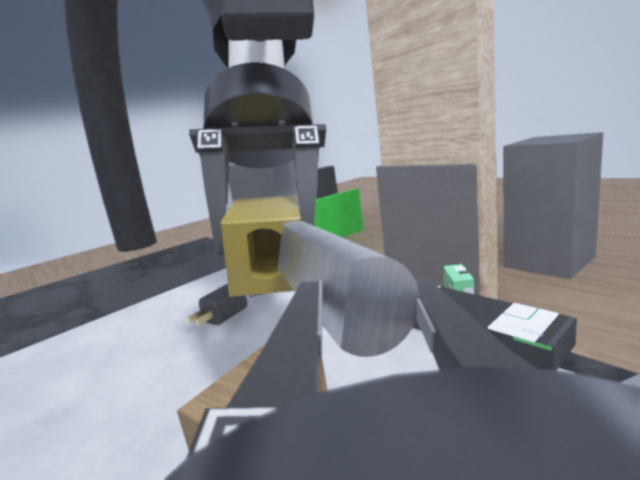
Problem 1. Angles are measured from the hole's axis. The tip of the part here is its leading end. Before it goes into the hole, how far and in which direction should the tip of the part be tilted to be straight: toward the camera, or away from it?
6° toward the camera
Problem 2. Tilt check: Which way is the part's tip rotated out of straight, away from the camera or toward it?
The tip is rotated 6° away from the camera.
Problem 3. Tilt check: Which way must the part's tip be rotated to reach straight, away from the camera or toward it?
The tip must be rotated 6° toward the camera.
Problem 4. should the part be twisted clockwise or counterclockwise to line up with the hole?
counterclockwise
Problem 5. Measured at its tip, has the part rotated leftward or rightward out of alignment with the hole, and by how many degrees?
Leftward, 10°
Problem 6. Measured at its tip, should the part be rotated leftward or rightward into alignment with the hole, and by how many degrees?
Rightward, 10°
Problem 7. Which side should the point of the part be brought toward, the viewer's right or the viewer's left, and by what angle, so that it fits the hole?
The viewer's right, 10°
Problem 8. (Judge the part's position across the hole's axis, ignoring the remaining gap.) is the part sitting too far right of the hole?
yes
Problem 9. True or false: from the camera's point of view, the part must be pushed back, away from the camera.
True
